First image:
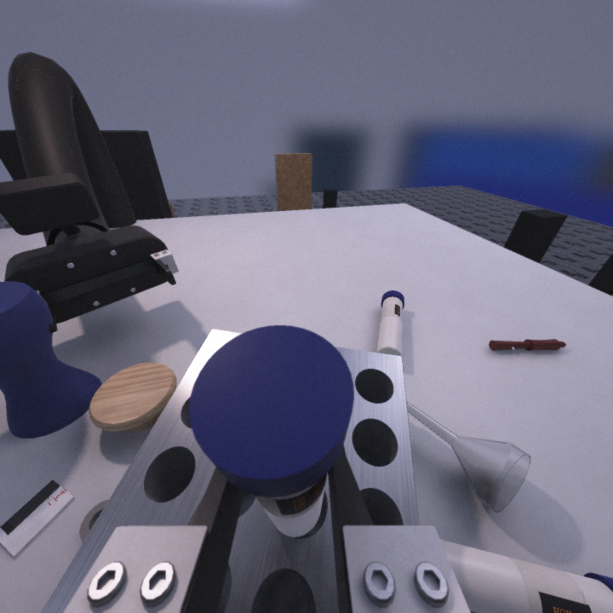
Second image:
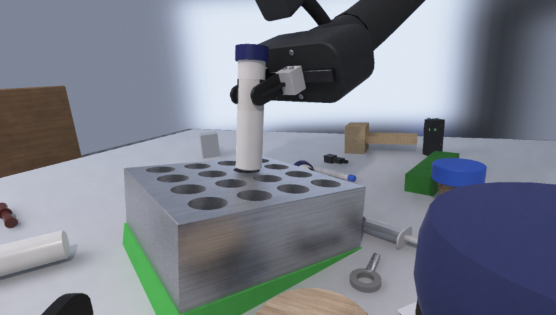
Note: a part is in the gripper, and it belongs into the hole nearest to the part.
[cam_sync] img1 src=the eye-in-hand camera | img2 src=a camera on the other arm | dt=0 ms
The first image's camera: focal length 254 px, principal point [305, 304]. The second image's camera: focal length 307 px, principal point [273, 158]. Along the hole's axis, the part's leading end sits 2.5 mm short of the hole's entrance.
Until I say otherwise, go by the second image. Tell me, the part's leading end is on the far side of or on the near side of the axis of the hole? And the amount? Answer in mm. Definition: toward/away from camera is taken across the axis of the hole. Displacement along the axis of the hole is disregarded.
2 mm to the near side
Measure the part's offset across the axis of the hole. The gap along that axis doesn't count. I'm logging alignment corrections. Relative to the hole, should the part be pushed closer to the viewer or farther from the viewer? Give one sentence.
It should be pushed farther from the viewer.
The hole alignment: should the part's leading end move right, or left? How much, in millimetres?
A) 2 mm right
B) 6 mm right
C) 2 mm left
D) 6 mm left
C
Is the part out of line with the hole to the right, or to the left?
right
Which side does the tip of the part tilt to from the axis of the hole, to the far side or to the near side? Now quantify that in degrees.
0°
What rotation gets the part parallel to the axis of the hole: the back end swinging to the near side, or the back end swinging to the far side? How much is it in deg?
0°
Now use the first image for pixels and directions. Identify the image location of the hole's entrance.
[301, 503]
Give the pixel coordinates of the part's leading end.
[295, 502]
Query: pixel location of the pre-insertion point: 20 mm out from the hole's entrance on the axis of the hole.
[300, 494]
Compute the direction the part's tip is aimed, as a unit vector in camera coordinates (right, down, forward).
[0.01, 0.73, 0.68]
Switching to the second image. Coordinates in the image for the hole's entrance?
[246, 170]
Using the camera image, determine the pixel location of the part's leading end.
[248, 167]
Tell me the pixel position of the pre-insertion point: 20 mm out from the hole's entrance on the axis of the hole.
[247, 149]
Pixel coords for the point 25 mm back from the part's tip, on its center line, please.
[249, 141]
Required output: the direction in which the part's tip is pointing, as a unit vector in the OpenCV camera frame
[-0.04, 0.98, 0.19]
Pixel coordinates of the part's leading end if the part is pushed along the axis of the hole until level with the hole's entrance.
[248, 170]
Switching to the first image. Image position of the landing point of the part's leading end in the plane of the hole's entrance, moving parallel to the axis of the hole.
[295, 503]
